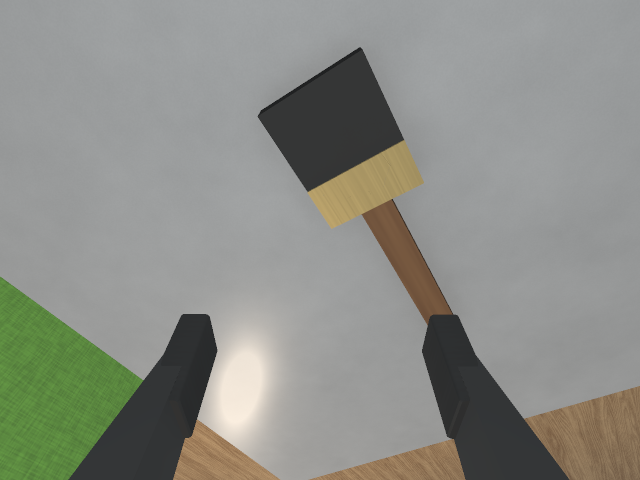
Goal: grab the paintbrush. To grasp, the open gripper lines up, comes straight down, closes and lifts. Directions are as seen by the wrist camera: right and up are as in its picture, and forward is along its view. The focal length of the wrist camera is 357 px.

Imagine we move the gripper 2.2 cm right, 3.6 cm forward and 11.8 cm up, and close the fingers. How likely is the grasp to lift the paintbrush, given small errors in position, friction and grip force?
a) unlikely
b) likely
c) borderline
a

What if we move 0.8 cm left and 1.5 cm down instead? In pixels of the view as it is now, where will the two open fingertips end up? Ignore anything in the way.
(188, 378) and (399, 379)

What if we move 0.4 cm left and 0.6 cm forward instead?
(209, 328) and (410, 329)

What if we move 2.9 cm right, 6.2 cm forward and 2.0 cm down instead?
(309, 340) and (446, 340)

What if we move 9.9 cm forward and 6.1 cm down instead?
(262, 391) and (376, 392)

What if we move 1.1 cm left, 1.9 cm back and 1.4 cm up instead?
(154, 301) and (405, 301)

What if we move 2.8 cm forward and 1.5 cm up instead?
(234, 278) and (405, 279)

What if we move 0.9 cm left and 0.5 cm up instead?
(187, 319) and (398, 319)

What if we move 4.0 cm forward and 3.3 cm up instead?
(241, 235) and (398, 235)
